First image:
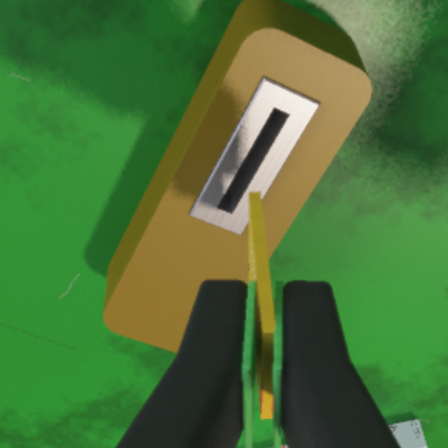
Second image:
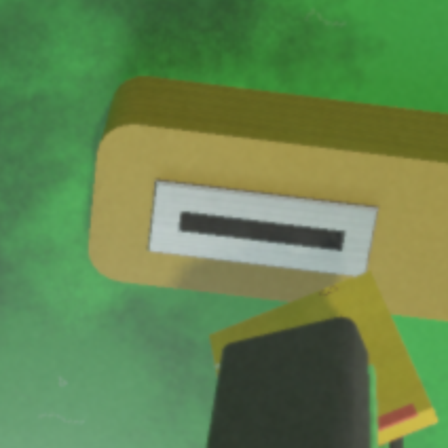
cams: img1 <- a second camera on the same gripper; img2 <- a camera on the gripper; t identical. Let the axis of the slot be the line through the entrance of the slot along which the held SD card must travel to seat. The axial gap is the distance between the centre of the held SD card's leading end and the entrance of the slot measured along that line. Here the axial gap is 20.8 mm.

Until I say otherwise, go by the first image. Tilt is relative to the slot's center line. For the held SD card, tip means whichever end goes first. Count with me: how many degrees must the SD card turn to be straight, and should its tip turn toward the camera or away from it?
9 degrees, away from the camera.
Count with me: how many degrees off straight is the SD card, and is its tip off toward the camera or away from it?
9 degrees, toward the camera.
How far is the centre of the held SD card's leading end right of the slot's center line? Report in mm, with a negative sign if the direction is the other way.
-2
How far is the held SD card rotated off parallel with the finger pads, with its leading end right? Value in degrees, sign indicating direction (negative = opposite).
-6
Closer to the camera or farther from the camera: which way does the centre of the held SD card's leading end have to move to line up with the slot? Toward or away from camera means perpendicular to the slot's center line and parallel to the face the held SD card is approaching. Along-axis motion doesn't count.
Closer
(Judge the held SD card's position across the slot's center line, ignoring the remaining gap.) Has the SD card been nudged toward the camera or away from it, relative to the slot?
Away from it
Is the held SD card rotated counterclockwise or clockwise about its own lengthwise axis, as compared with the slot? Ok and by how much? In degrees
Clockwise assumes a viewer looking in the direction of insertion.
Counterclockwise, 28°
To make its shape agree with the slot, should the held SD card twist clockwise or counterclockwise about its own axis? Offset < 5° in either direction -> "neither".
Clockwise
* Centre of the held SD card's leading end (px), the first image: (254, 239)
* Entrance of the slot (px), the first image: (252, 162)
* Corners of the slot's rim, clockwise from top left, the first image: (273, 106), (290, 114), (232, 214), (216, 208)
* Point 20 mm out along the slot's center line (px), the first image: (259, 218)
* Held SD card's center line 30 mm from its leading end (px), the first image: (266, 368)
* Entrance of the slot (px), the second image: (261, 231)
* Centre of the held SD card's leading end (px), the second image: (292, 307)
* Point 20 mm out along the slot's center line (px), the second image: (260, 306)
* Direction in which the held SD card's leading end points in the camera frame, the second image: [-0.13, -0.32, 0.94]
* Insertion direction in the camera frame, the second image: [0.02, -0.37, 0.93]
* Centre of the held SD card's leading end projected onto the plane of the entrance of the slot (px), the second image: (289, 229)
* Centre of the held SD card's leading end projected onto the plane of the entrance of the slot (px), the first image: (246, 181)
